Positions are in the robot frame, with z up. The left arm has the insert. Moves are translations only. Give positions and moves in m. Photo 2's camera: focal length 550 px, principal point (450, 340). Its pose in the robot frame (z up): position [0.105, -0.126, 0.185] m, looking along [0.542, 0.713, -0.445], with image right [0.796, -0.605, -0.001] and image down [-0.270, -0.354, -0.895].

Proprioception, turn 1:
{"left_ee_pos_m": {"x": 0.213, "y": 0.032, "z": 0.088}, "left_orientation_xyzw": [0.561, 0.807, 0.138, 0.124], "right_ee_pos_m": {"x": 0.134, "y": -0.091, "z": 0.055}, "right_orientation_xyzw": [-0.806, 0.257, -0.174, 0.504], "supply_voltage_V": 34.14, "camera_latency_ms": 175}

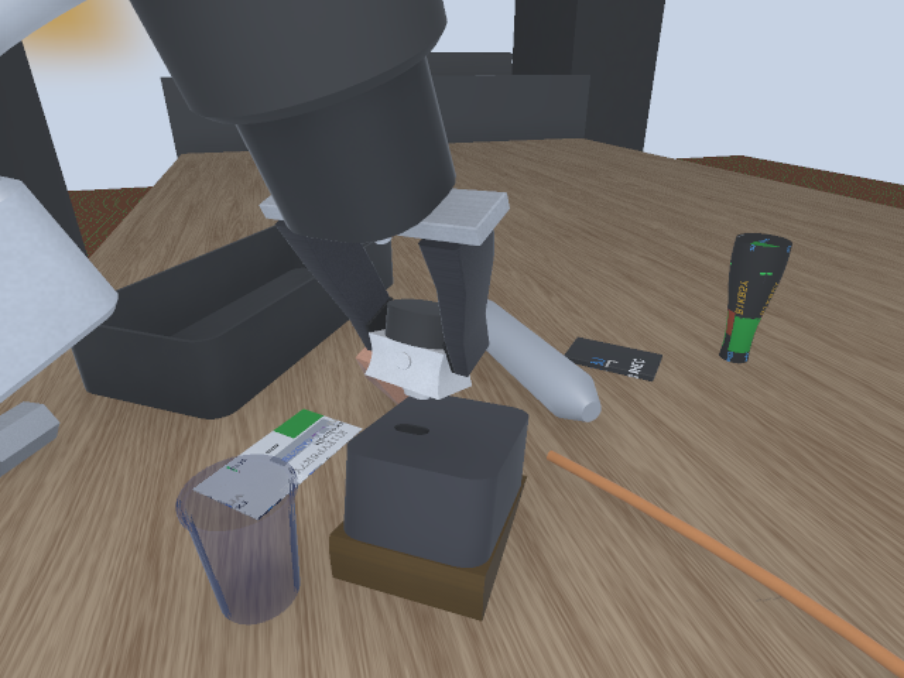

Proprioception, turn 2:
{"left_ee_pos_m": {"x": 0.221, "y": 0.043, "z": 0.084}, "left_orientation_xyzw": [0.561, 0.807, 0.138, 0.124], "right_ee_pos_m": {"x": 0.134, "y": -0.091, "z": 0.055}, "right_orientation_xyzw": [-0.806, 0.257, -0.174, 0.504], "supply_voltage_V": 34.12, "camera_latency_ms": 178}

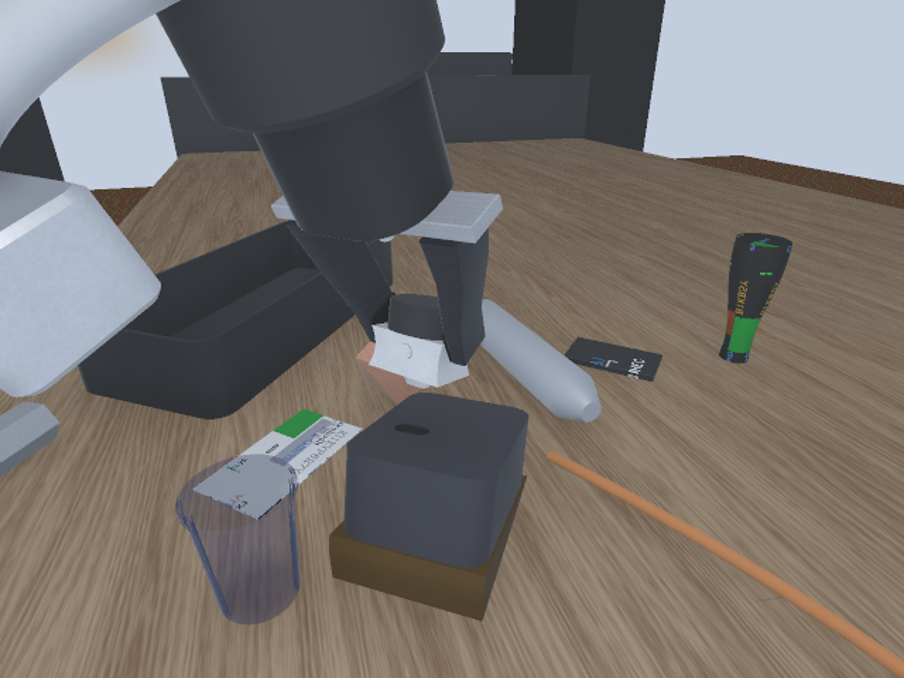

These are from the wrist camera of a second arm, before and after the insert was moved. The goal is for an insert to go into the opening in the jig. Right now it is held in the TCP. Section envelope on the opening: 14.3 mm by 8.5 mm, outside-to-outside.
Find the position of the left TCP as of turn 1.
{"x": 0.213, "y": 0.032, "z": 0.088}
